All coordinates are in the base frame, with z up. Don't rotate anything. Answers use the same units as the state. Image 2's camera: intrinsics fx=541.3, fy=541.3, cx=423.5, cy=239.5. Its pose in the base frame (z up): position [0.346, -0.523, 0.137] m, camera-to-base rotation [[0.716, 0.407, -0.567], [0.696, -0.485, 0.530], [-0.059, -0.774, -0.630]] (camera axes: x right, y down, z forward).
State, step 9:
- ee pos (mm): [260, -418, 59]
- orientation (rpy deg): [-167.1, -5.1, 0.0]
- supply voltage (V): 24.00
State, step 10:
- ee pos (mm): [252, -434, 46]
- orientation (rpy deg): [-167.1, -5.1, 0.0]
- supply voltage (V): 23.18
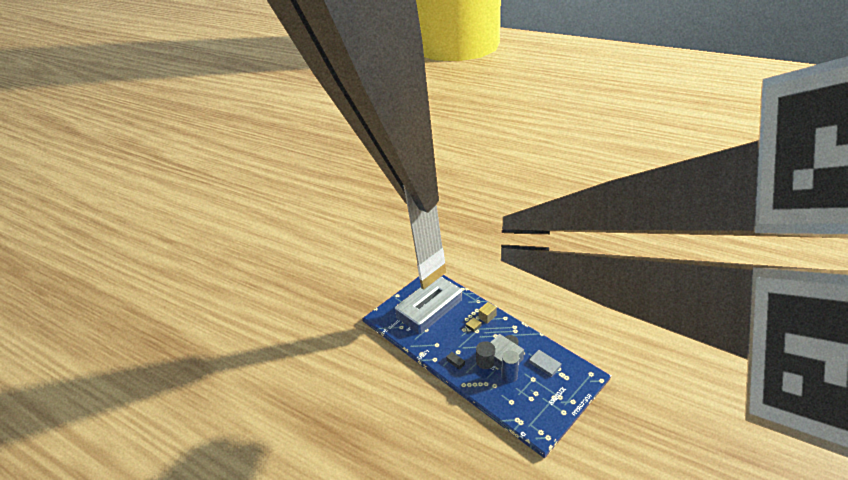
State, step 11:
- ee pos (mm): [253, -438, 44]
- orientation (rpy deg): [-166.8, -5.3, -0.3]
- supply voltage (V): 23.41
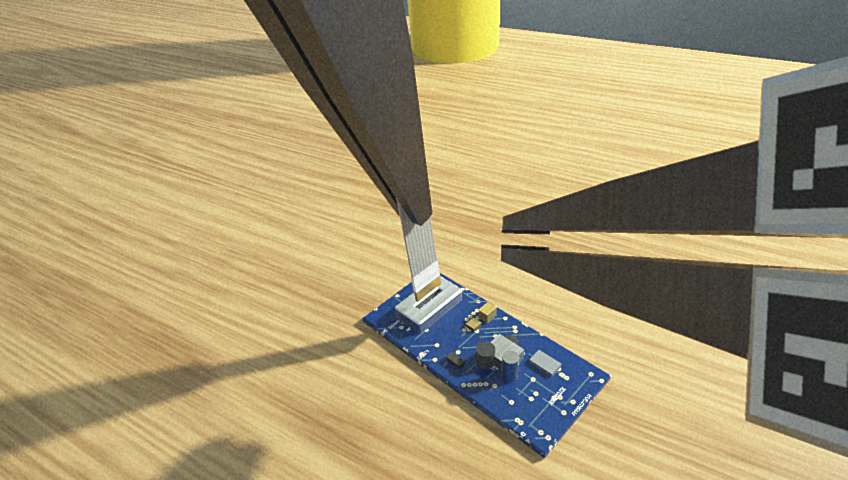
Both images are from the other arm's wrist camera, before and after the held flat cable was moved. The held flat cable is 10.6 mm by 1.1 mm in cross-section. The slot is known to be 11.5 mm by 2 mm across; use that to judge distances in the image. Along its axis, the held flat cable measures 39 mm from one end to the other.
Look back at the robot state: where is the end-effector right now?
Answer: [253, -438, 44]
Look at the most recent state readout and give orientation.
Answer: [-166.8, -5.3, -0.3]
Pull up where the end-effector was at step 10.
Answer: [252, -434, 46]
